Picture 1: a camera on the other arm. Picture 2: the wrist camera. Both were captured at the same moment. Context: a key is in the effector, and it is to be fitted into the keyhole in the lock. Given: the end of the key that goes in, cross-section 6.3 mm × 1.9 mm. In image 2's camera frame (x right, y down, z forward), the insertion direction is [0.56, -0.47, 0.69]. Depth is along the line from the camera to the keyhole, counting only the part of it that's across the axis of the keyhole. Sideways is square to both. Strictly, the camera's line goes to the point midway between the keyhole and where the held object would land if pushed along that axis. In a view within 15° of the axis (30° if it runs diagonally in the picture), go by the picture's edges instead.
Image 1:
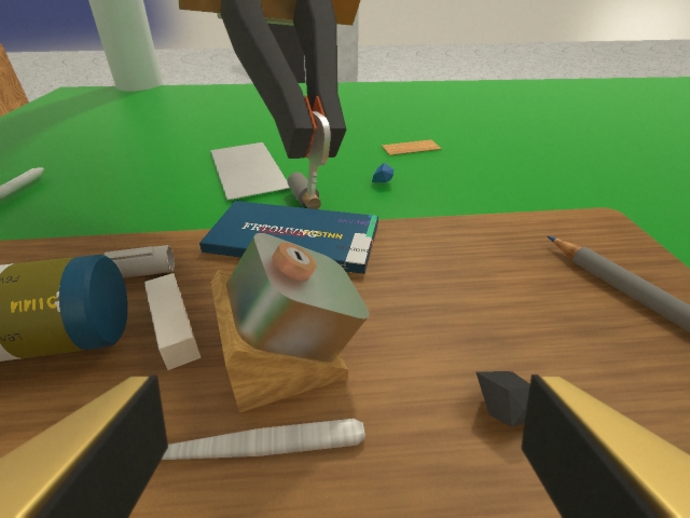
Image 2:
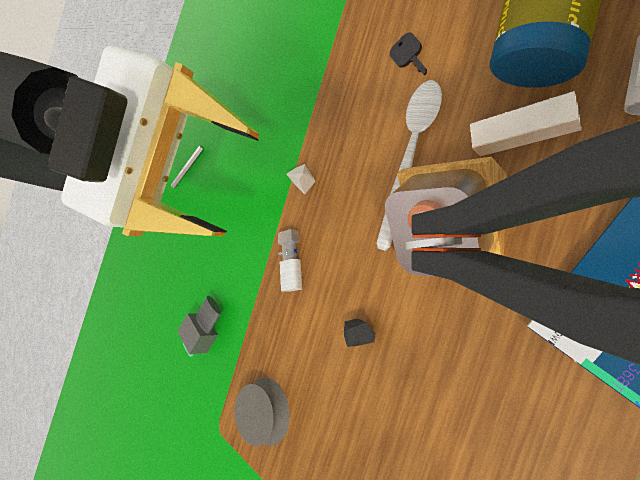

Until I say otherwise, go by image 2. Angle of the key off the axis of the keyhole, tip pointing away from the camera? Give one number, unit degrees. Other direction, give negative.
+21.4
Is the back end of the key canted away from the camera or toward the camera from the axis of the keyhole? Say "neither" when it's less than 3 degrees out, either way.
Toward
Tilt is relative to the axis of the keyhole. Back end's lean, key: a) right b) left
b
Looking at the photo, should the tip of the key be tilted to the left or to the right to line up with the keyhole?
To the left.
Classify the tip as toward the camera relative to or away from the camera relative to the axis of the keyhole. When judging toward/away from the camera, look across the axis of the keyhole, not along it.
Toward
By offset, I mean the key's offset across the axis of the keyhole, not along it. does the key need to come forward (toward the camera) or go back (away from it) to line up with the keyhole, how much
back, 14 mm
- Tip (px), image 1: (310, 196)
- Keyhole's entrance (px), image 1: (298, 255)
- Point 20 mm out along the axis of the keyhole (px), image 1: (320, 221)
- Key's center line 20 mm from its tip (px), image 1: (314, 158)
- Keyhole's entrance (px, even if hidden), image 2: (424, 221)
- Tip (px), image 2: (457, 243)
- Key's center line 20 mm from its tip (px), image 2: (441, 243)
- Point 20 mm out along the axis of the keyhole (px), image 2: (410, 237)
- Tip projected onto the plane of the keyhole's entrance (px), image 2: (469, 224)
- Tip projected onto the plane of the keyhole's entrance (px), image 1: (289, 230)
